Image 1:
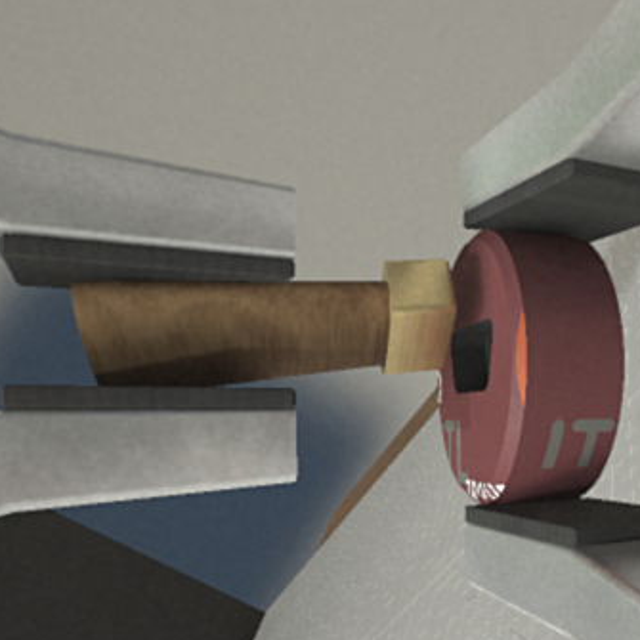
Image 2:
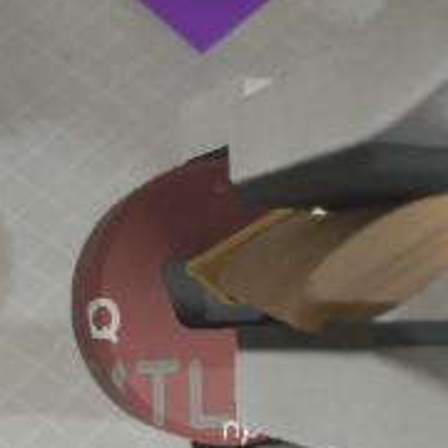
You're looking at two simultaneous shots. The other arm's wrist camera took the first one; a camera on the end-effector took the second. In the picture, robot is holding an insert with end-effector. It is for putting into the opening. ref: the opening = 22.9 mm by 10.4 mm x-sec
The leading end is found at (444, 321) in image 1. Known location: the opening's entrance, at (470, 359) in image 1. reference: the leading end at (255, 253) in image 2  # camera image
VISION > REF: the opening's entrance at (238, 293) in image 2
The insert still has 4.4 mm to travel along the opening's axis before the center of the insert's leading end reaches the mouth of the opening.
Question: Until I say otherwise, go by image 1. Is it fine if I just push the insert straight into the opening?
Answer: Not yet. Swing the insert's back end 6° up in the image, pivoting on its leading end. Roll it 31° clockwise, as seen from its back end. Shift the insert 6 mm down in the image. Then slide it straight in.
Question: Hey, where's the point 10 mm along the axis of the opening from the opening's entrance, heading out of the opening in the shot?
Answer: (405, 357)
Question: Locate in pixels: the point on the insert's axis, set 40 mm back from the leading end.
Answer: (147, 340)
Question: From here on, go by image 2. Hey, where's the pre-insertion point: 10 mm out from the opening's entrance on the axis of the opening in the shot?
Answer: (261, 289)
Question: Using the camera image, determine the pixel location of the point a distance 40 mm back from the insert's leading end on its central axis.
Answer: (364, 261)
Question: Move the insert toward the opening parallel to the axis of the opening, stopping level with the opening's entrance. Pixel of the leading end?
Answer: (245, 255)
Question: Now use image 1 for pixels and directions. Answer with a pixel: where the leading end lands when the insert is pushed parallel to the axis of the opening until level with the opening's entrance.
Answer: (472, 322)
